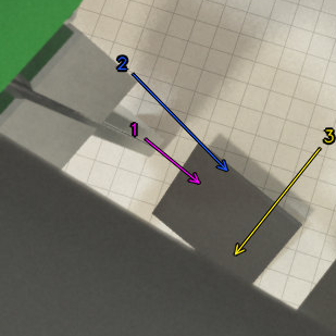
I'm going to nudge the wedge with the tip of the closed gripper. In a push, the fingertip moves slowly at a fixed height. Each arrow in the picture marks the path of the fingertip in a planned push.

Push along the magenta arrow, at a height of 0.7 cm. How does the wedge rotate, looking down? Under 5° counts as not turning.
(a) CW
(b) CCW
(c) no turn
c
